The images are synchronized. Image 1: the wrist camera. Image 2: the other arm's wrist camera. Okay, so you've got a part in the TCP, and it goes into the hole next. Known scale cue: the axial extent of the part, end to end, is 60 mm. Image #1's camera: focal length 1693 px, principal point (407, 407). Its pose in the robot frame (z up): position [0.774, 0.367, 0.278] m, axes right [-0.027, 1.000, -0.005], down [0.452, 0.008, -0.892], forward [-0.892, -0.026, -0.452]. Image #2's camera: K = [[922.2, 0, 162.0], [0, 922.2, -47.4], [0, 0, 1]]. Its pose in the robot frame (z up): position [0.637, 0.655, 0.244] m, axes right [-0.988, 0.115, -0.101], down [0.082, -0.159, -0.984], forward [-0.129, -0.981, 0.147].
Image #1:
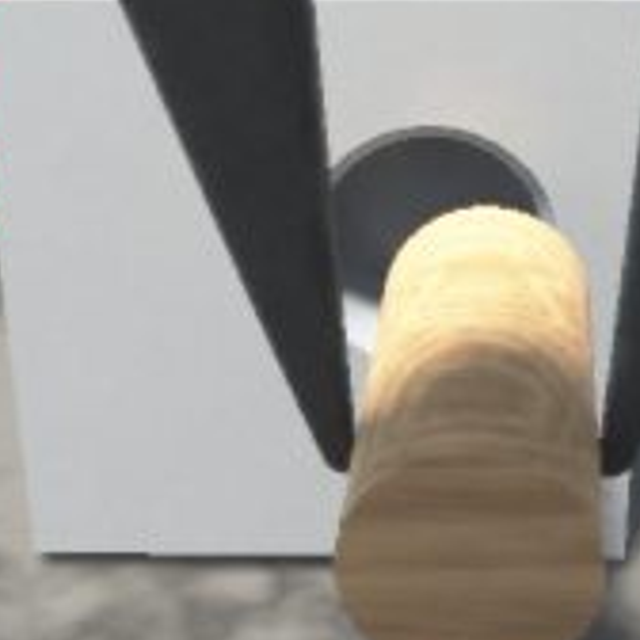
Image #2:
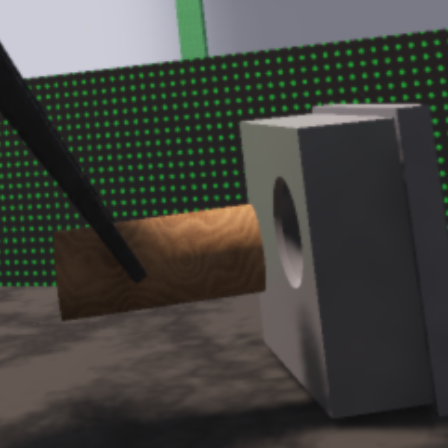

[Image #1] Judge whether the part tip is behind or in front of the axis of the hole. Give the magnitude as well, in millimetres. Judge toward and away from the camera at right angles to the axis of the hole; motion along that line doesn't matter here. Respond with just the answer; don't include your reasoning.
Behind, 2.4 mm
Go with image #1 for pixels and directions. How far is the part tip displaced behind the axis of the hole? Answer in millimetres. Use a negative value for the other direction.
2.4
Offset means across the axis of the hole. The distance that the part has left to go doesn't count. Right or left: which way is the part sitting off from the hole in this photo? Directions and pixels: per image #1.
right
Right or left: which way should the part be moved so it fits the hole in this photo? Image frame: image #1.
left
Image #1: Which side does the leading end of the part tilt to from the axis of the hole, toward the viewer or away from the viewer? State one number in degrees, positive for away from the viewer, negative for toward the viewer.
-1
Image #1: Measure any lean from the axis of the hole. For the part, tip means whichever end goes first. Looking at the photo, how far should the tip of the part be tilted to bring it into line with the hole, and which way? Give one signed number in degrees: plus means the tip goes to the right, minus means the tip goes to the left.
-2°
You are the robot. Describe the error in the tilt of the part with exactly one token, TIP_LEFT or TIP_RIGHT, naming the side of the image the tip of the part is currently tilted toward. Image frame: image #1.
TIP_RIGHT
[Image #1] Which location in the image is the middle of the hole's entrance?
(430, 250)
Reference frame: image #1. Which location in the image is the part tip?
(487, 303)
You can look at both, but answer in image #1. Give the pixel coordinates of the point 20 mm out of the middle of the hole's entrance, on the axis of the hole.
(427, 312)
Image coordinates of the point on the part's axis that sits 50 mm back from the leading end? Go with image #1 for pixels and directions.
(472, 516)
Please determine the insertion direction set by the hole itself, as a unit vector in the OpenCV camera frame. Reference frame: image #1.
[0.03, -0.45, 0.89]
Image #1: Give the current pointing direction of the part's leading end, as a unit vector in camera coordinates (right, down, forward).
[0.07, -0.47, 0.88]
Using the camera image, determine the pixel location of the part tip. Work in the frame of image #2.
(256, 247)
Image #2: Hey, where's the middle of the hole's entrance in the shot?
(287, 231)
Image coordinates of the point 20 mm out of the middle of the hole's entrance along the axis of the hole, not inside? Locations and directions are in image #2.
(224, 239)
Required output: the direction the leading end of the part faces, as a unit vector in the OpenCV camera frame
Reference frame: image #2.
[0.99, -0.11, 0.09]
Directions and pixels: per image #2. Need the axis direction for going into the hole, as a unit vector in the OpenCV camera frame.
[0.99, -0.08, 0.13]
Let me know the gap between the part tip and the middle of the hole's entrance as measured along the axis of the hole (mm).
11.6 mm
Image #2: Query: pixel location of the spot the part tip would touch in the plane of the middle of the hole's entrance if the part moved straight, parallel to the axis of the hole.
(293, 242)
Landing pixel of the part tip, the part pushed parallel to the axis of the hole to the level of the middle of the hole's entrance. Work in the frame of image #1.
(485, 268)
